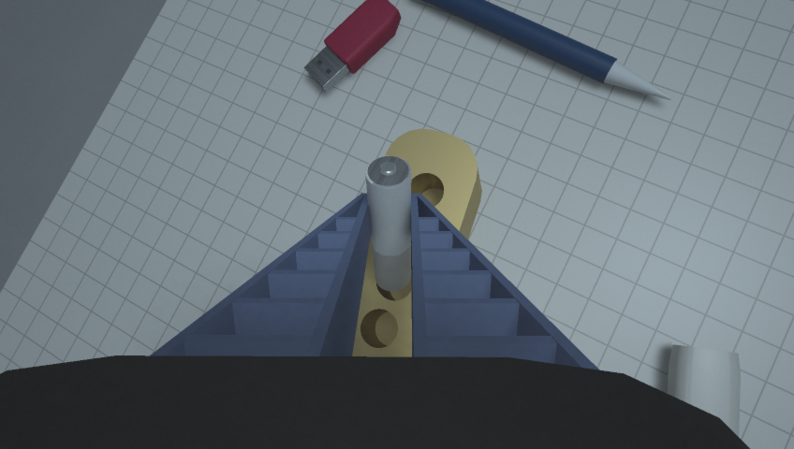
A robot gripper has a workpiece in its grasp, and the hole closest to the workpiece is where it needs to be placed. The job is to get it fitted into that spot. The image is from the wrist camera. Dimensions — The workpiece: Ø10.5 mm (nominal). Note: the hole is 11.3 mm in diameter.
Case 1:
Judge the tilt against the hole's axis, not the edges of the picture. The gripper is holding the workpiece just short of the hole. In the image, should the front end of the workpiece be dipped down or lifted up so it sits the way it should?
up
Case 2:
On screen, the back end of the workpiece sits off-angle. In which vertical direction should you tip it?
Down
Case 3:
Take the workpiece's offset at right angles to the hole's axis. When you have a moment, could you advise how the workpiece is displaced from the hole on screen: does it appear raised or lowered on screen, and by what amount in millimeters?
Raised, 1 mm
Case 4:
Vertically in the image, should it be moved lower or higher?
Lower
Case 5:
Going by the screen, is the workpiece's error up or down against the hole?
The error is up on the screen.
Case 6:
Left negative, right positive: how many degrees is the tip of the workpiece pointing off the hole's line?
-9.2°
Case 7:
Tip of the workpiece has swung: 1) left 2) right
1
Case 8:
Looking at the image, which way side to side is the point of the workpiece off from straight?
Left
